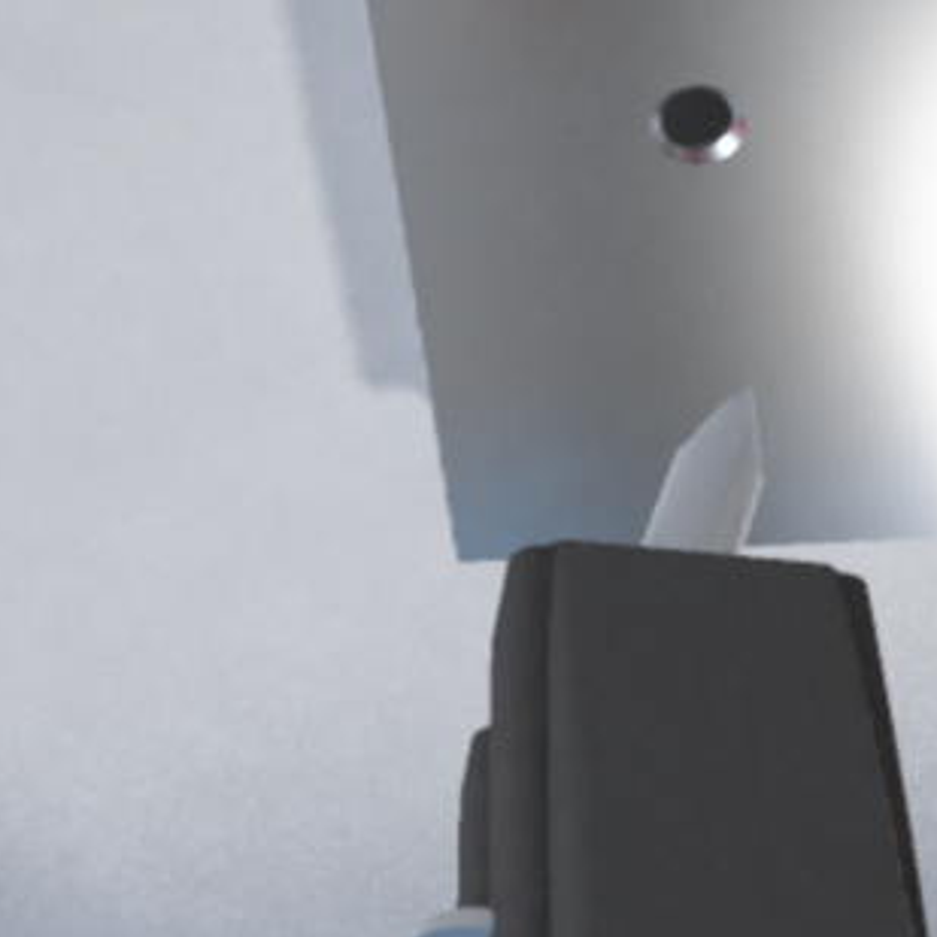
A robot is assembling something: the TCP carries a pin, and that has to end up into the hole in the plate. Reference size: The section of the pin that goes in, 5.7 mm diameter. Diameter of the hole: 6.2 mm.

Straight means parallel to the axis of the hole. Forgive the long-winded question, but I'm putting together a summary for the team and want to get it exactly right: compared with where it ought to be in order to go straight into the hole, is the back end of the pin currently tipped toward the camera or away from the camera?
Toward
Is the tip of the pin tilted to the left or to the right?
The tip is tilted to the right.
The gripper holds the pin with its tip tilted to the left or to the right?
The tip is tilted to the right.
